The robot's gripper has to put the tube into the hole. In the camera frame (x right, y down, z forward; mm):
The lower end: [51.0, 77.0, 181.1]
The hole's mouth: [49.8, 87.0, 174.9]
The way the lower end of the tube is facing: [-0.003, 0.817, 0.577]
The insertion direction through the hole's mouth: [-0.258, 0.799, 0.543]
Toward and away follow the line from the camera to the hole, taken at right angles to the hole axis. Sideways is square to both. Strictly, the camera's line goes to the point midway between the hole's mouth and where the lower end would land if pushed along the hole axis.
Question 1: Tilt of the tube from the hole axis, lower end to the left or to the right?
Right

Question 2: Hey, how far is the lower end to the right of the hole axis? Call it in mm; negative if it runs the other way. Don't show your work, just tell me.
-7.3

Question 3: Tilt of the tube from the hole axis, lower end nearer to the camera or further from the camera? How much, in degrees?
Further, 11°

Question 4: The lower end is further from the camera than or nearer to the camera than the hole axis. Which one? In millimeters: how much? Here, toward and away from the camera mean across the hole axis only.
Further, 7.9 mm
